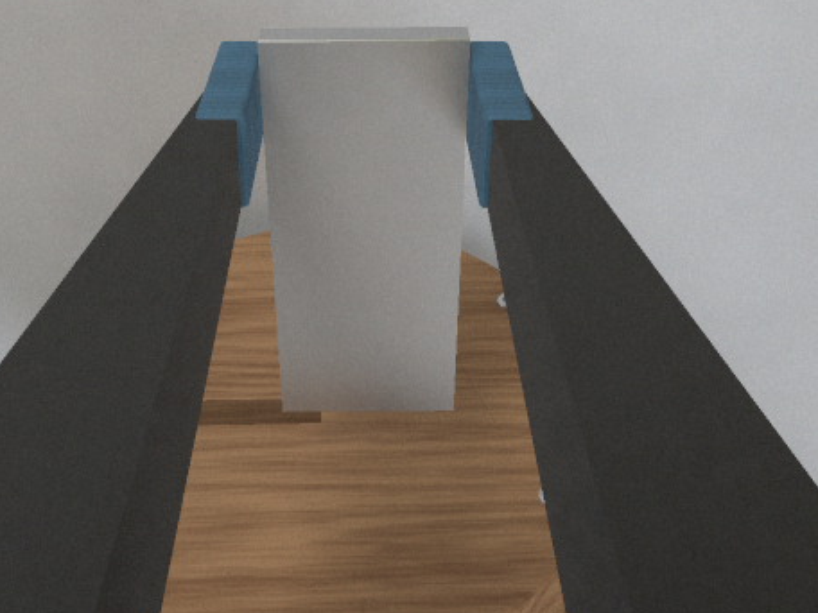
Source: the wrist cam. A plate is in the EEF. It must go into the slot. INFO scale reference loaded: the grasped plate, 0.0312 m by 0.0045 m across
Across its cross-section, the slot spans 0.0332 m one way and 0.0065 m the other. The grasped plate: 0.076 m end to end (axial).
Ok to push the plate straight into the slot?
No. Swing the plate's rear end 3 degrees to the near side, pivoting on its tip. Twist it 2 degrees counterclockwise, as seen from its rear end. Move the plate 24.8 mm left and 16.4 mm to the far side. Then slide it straight in.
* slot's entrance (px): (241, 411)
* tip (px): (368, 402)
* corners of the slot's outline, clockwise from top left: (163, 400), (321, 397), (321, 423), (158, 426)
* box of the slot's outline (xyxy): [158, 397, 321, 426]
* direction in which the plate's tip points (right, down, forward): [0.01, 0.88, 0.48]
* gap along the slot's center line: 20.2 mm
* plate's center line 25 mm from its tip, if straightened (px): (370, 303)
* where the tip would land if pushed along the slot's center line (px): (366, 472)
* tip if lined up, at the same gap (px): (236, 342)
